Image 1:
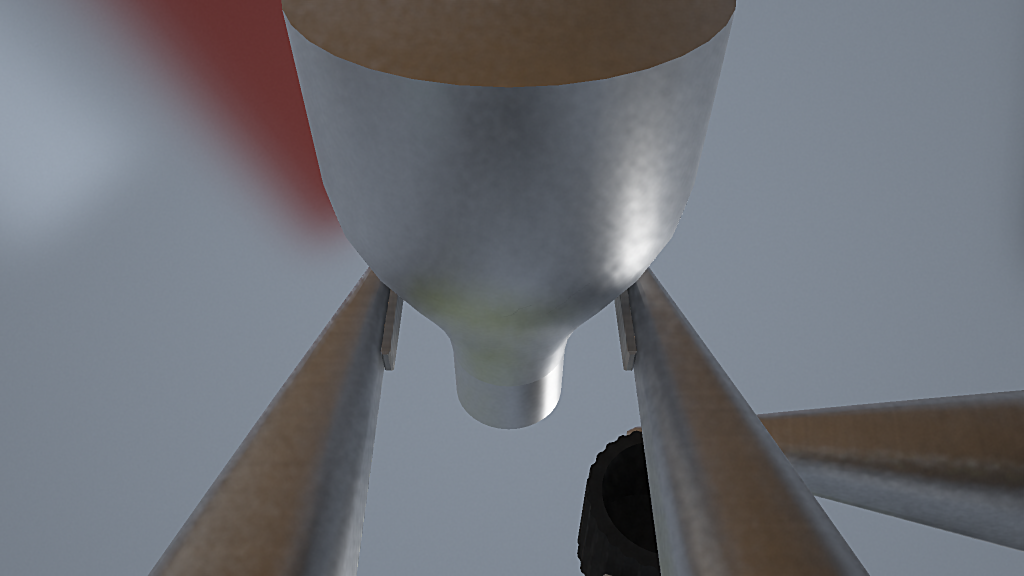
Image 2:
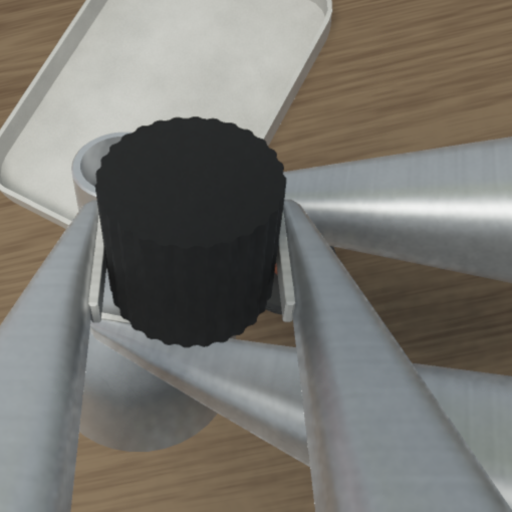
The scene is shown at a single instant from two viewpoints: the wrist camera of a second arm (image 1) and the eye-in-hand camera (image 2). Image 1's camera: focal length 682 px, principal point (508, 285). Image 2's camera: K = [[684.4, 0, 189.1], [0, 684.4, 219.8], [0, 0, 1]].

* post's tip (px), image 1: (508, 386)
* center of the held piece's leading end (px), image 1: (663, 494)
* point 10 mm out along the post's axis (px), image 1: (508, 420)
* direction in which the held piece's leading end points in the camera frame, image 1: [0.00, -0.71, -0.70]
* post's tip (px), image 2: (121, 162)
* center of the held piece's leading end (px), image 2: (191, 278)
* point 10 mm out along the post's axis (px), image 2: (116, 116)
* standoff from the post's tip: 2.4 mm
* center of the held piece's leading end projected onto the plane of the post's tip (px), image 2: (191, 288)
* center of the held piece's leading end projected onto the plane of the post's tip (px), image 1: (666, 487)

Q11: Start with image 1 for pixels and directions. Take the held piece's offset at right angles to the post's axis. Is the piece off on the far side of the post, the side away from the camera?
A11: No

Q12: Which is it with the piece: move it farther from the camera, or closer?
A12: Move it farther from the camera, 13.6 mm.

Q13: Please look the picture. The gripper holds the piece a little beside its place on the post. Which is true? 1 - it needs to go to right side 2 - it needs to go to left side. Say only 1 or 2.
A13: 2

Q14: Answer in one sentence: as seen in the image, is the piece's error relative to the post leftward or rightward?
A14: Its error is rightward.
